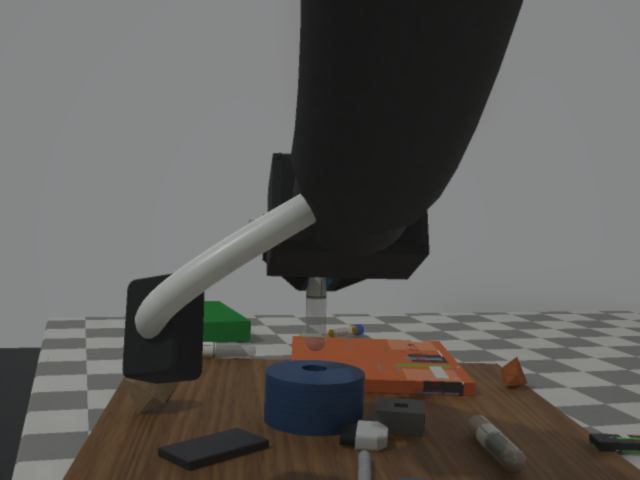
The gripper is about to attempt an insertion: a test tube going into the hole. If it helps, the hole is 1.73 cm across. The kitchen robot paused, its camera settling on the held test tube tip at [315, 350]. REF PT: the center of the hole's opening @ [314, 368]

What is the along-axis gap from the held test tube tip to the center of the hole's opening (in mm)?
12.4
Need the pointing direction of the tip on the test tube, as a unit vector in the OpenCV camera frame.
[-0.02, 1.00, 0.04]
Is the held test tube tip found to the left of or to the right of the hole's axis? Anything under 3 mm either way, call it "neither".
neither
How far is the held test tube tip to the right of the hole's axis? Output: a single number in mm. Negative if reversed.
0.4
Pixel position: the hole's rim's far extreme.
[314, 365]
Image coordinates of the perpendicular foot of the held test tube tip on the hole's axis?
[314, 349]
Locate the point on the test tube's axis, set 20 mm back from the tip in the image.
[315, 320]
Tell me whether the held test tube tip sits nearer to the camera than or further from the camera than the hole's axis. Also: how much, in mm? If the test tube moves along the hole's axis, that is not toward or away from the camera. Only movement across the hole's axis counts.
Unclear from this view: probably between 11.0 mm nearer and 2.0 mm further. A closer look or another angle would help.
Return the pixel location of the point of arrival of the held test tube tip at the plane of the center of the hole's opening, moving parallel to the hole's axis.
[314, 369]
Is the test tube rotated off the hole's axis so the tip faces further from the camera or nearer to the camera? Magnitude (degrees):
2 deg nearer
